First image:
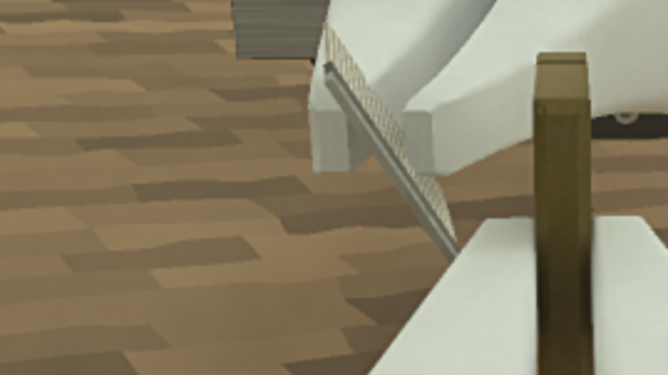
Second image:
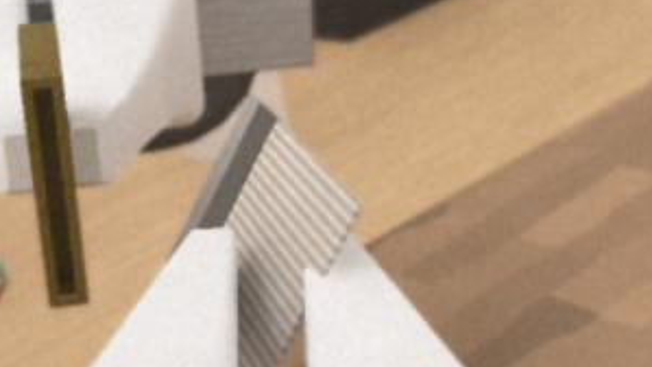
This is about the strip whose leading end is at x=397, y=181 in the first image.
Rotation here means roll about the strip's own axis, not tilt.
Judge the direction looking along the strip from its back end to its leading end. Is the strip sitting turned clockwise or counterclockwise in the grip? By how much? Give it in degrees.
30 degrees clockwise

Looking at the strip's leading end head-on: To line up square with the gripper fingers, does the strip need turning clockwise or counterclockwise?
Clockwise

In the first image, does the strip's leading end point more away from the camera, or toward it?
Toward

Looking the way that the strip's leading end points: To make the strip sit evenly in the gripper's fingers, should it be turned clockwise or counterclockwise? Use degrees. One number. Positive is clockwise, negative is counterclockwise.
-30
